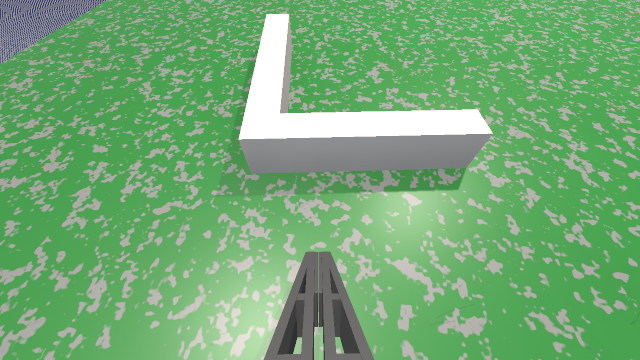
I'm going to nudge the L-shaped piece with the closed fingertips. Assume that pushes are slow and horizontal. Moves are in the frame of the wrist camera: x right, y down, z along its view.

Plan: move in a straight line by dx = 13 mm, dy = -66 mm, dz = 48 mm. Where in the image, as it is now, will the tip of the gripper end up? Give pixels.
(340, 131)

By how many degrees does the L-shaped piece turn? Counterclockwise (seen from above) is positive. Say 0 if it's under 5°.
6
